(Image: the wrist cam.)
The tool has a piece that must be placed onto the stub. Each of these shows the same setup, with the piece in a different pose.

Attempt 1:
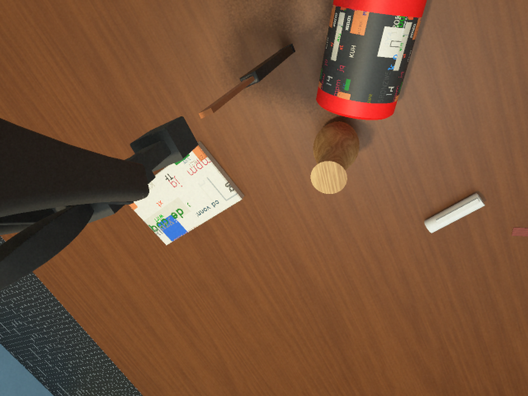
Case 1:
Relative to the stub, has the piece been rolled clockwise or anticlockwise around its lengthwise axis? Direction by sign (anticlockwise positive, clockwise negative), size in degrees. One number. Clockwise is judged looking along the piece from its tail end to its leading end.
0.0
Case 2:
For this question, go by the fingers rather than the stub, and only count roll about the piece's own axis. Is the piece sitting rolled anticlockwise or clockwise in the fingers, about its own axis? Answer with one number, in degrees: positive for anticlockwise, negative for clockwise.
0.0
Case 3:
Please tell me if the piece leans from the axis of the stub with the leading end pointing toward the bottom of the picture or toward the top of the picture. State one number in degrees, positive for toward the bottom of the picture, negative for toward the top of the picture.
0.0
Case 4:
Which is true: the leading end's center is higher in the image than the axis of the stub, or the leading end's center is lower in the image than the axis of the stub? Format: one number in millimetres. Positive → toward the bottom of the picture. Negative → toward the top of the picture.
0.0
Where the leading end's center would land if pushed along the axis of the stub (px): [205, 113]

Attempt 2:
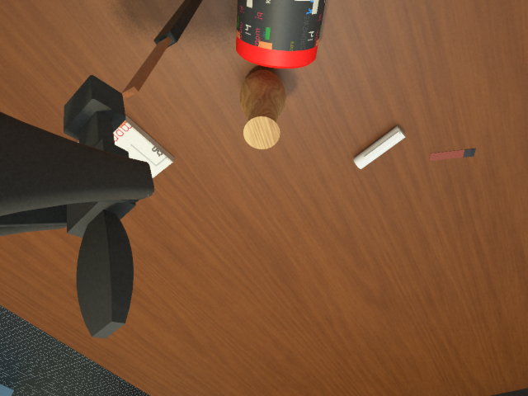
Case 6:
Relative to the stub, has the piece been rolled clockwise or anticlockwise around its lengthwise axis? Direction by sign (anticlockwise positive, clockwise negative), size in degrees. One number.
+13.5
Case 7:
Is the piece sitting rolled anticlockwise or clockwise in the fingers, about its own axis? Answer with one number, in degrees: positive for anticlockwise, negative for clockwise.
+7.9
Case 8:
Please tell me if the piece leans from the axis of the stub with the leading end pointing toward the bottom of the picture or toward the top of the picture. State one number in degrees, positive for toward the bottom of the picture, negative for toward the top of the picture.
-11.4
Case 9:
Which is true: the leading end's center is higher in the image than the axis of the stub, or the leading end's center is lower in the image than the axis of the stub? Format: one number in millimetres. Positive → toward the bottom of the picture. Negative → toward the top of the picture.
-6.6
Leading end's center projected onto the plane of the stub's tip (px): [115, 74]

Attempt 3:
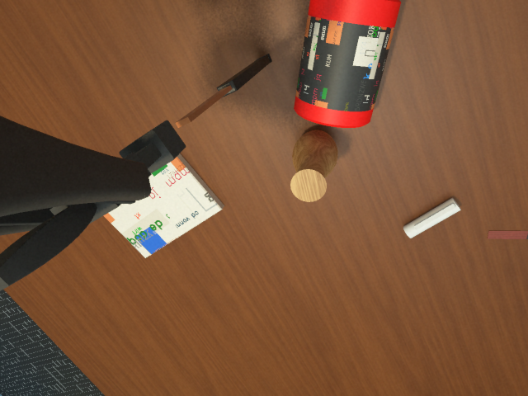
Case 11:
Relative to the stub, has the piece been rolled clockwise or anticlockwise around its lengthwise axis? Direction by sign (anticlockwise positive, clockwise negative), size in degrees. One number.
+6.5
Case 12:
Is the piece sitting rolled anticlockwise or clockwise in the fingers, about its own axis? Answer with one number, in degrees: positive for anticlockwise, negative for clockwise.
+6.5
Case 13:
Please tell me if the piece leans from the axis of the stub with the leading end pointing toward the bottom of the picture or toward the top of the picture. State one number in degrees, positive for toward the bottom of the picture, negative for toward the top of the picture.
+1.6
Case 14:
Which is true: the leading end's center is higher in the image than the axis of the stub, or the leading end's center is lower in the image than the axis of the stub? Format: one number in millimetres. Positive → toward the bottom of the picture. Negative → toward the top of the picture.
+0.6
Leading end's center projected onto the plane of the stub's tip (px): [185, 124]
